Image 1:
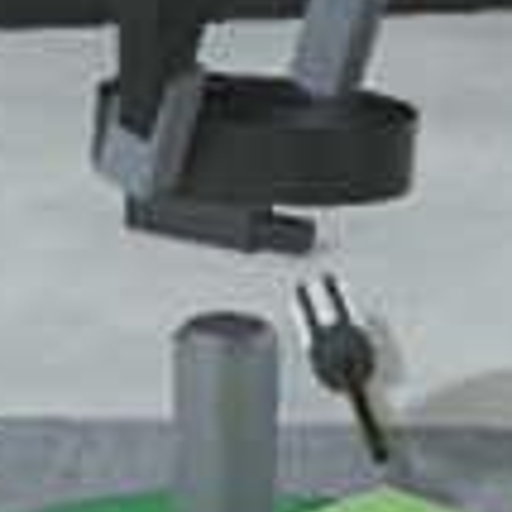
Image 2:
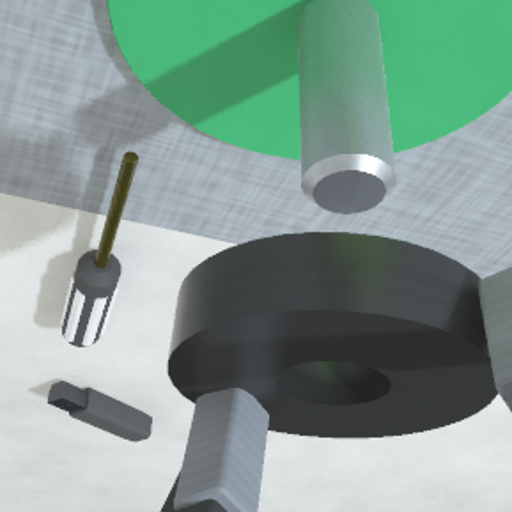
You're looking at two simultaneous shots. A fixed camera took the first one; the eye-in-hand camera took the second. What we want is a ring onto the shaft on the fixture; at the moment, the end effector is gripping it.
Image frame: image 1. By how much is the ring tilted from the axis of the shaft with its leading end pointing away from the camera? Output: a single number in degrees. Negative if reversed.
-4

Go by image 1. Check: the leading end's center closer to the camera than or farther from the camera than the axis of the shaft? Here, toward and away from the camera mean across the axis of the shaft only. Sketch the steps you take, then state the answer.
Image 1: leading end at [251, 174], shaft at [227, 324]
Image 2: leading end at [336, 313], shaft at [349, 192]
Let g be the gap along the axis, d the offset away from image 1's camera, and s the offset to the right in image 1
s ≈ 3.2 mm
In image 1 it looks 23.5 mm out along the axis: 0.95 g + 0.3 d = 23.5
In image 2 it looks -3.4 mm across the axis (right is positive): -0.48 d - 0.87 s = -3.4
Solving: g = 24.3 mm, d = 1.3 mm
Answer: Farther

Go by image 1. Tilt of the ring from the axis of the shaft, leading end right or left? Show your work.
Leading end at [251, 174]
10 mm back along its center line: [256, 111]
If it were straight, that would be at [253, 112]
The difference has a component of 3.3 px right
At about 6.41 px/mm, that's 3.3 / 6.41 = 0.5 mm
Its back end leans asin(0.5 / 10) = 3° that way, so its leading end points left
Answer: Left

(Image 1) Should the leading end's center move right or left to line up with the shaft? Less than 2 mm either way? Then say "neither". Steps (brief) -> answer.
Leading end at [251, 174], shaft at [227, 324]
Gap along the axis ≈ 24.3 mm
Pushed straight on, it lands at [247, 322]
Its miss has a component of 20.4 px right
Scale that way ≈ 6.31 px/mm
Offset = 20.4 / 6.31 = 3.2 mm
Answer: Left
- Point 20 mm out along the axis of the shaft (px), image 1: [230, 202]
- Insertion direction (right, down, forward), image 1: [-0.03, 0.97, 0.25]
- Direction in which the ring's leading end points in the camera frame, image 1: [-0.08, 0.98, 0.17]
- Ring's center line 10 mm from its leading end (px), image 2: [333, 371]
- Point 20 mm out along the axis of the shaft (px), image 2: [355, 290]
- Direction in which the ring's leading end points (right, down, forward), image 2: [0.05, -0.83, 0.56]
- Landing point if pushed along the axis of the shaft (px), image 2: [330, 192]
